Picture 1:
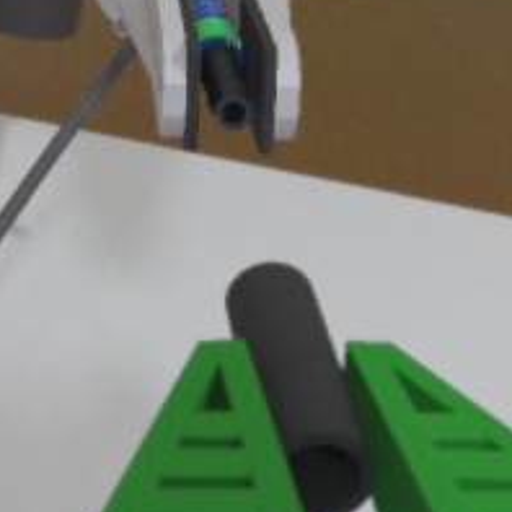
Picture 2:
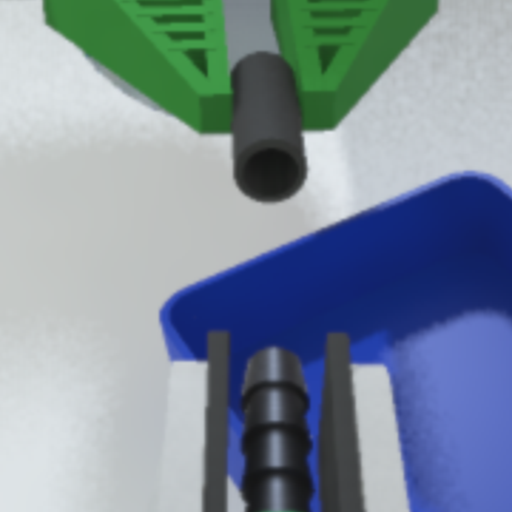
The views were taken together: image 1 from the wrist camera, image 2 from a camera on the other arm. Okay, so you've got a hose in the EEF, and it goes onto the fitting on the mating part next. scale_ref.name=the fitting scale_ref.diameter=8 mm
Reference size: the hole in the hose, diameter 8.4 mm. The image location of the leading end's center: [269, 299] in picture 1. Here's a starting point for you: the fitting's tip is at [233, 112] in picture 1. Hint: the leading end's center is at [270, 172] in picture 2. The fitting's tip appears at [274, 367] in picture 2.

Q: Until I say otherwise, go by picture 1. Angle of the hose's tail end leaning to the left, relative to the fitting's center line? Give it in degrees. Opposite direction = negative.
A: -1
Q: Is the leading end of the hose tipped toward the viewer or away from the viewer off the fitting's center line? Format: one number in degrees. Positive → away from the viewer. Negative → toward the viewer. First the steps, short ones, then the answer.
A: If it were straight, the hose would be seen about 32° from end-on
It's seen about 36° from end-on
Its tail end leans 36 - 32 = 4° away from the viewer, so its leading end points toward the viewer
=> -4
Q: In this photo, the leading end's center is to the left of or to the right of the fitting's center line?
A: left
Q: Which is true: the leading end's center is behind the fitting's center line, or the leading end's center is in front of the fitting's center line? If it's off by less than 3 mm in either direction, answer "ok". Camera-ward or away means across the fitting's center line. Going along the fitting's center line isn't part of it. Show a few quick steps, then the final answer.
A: Picture 1: leading end at [269, 299], fitting at [233, 112]
Picture 2: leading end at [270, 172], fitting at [274, 367]
Let g be the gap along the axis, d the offset away from picture 1's camera, and s the offset to the right in picture 1
s ≈ -2.1 mm
In picture 1 it looks 23.2 mm out along the axis: 0.38 g + 0.92 d + 0.01 s = 23.2
In picture 2 it looks 29.0 mm out along the axis: 0.7 g - 0.68 d + 0.25 s = 29.0
Solving: g = 47.6 mm, d = 5.6 mm
=> behind
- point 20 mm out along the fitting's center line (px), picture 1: [248, 163]
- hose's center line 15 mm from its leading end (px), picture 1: [292, 380]
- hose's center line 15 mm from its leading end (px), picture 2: [266, 123]
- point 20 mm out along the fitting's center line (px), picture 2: [271, 259]
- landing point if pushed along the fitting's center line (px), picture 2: [276, 402]
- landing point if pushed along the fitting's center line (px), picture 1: [229, 145]
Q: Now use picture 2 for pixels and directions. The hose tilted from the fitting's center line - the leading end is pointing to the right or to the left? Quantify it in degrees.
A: 2 degrees right
